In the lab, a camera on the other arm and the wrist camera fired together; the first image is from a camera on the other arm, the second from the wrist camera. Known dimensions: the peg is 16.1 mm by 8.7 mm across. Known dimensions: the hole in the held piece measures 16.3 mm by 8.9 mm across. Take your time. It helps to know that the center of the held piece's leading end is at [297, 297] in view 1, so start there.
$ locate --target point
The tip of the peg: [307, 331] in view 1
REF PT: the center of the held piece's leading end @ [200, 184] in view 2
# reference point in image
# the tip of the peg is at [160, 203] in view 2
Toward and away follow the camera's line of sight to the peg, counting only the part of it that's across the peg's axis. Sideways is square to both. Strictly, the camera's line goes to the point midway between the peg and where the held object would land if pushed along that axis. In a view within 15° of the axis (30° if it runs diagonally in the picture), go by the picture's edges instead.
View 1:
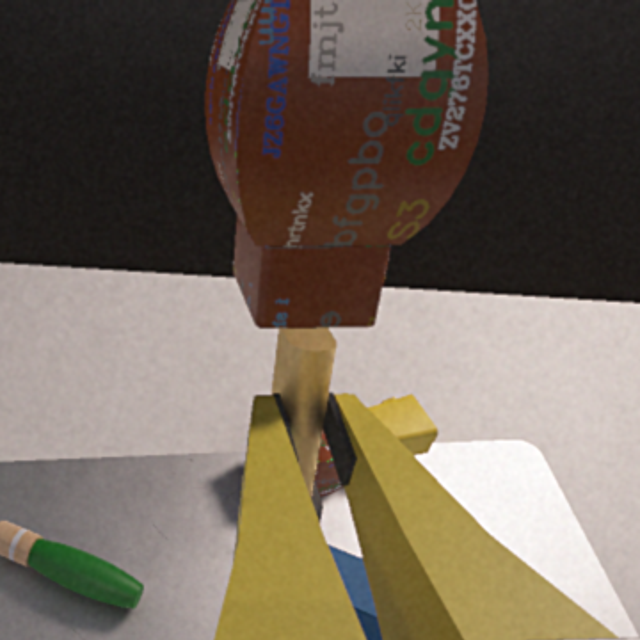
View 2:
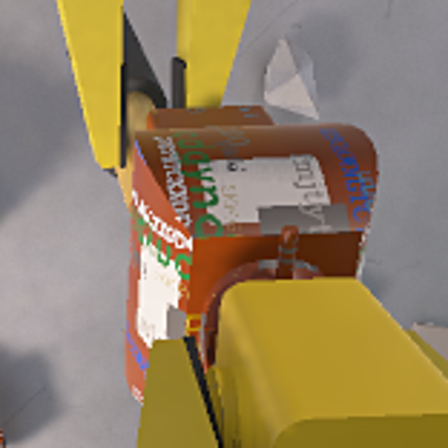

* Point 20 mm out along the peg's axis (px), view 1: [322, 223]
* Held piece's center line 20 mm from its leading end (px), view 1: [313, 173]
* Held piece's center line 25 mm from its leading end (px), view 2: [232, 252]
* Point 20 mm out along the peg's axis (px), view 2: [179, 255]
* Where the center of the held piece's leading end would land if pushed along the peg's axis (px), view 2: [189, 162]
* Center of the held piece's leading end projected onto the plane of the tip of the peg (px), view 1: [291, 349]
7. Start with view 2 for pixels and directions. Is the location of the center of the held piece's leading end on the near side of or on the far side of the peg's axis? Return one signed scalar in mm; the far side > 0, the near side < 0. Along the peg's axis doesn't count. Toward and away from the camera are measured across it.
-4.9
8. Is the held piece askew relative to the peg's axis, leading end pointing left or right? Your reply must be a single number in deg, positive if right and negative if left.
0.0
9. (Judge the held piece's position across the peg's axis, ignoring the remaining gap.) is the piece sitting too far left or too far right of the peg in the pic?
too far right
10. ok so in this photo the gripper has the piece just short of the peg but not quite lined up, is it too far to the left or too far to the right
too far to the right
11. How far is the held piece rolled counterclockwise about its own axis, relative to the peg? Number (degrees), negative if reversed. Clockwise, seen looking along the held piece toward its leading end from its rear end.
-0.4
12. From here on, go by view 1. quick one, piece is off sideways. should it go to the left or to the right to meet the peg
to the right
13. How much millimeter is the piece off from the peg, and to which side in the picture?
2.4 mm to the left
